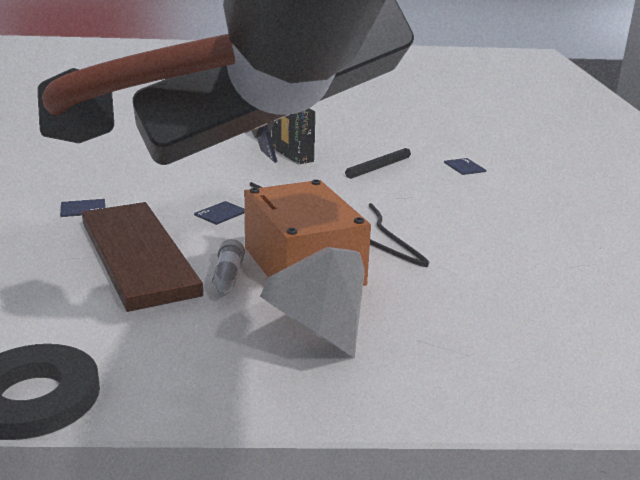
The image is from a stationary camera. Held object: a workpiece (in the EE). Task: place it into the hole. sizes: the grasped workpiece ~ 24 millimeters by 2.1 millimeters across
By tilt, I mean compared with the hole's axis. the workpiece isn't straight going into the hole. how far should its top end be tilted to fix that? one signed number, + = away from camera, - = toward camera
+6°

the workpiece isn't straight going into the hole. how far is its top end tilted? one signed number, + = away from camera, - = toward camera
-6°

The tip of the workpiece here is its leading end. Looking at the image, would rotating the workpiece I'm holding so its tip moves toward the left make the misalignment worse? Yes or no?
No
